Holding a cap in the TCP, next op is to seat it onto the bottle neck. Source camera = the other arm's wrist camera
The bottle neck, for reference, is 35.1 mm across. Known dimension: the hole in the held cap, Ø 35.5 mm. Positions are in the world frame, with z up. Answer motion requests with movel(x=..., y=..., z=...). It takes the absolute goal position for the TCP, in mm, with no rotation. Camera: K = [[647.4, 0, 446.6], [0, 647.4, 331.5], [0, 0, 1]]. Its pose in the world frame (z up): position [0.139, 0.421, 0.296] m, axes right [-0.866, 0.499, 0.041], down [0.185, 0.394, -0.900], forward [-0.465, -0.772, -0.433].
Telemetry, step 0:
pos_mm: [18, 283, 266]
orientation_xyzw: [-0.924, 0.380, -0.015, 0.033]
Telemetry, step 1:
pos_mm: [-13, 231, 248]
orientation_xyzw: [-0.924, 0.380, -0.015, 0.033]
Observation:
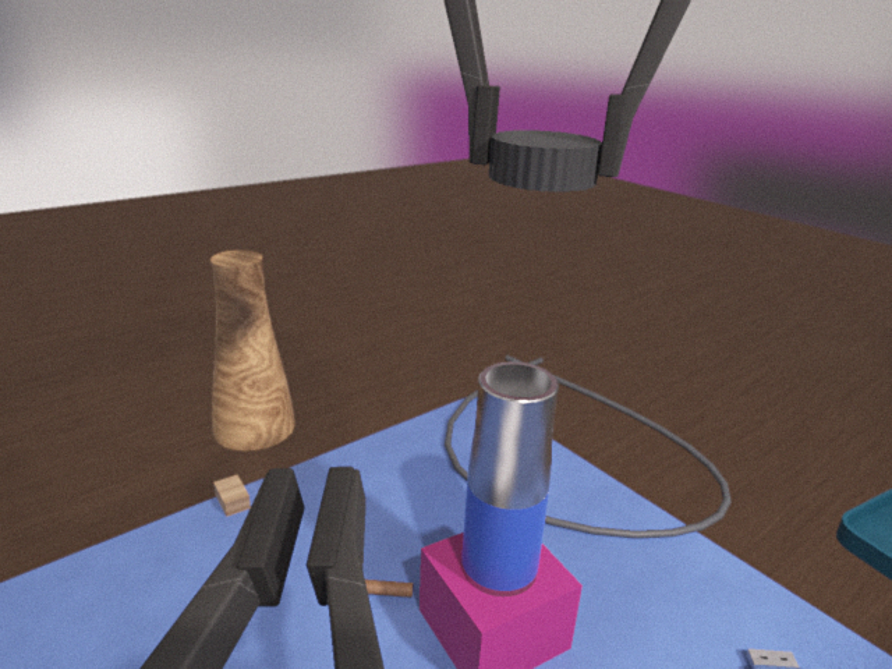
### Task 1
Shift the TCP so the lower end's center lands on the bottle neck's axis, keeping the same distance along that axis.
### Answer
movel(x=-16, y=225, z=248)
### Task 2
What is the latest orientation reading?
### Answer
[-0.924, 0.380, -0.015, 0.033]
